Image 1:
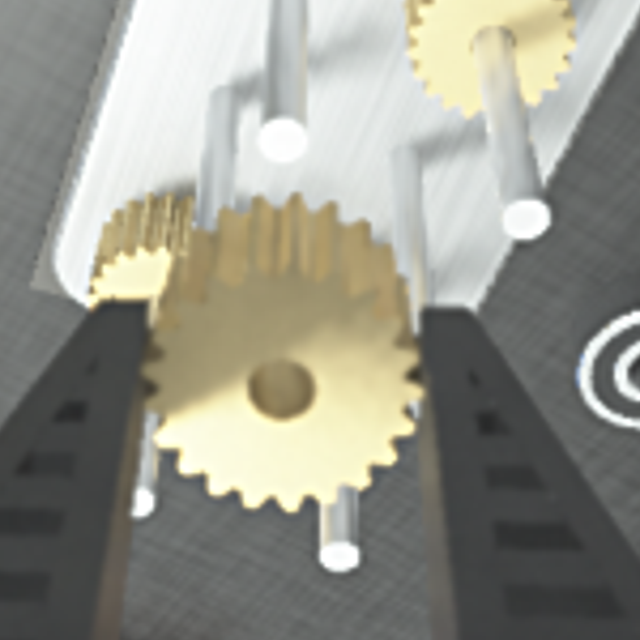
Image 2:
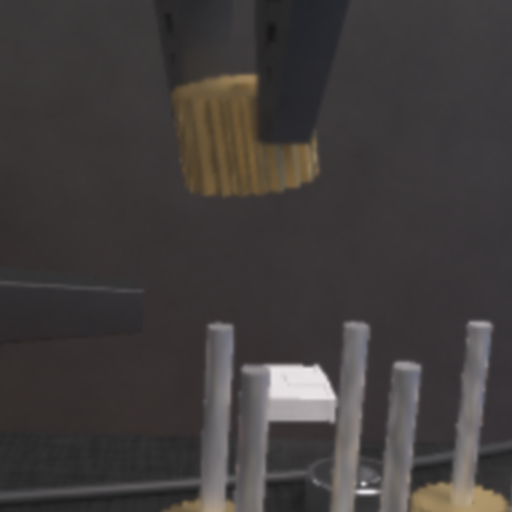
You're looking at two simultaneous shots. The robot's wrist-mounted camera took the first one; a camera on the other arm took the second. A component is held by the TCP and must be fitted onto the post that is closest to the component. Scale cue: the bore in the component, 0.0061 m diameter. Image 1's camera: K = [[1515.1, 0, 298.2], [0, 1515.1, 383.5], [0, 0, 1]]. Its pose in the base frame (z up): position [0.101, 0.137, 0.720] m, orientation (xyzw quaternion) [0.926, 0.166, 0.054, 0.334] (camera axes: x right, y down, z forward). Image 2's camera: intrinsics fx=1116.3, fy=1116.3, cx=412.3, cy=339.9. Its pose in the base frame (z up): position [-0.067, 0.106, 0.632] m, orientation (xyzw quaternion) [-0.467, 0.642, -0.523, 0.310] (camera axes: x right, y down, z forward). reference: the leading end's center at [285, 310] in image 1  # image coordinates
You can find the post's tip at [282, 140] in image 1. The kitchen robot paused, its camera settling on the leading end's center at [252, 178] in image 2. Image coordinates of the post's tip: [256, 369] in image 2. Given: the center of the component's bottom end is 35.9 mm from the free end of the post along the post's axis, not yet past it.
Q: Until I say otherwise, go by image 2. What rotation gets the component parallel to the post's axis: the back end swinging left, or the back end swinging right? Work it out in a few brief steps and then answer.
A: Leading end at [252, 178]
10 mm back along its center line: [245, 122]
If it were straight, that would be at [255, 121]
The difference has a component of 10.0 px left
At about 5.77 px/mm, that's 10.0 / 5.77 = 1.7 mm
Its back end leans asin(1.7 / 10) = 10° that way, so its leading end points right
=> right
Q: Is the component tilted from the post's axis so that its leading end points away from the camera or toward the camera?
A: away
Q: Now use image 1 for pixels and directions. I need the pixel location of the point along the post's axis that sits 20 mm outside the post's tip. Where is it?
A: [279, 239]
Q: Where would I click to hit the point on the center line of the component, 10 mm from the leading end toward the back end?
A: [283, 357]
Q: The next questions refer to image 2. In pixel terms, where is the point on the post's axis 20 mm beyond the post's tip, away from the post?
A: [262, 265]
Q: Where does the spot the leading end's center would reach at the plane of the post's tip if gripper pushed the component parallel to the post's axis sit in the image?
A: [241, 370]
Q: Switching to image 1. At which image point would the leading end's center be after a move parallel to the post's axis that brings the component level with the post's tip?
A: [290, 120]
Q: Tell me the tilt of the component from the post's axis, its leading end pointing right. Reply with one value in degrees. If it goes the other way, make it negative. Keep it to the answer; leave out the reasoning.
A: 0
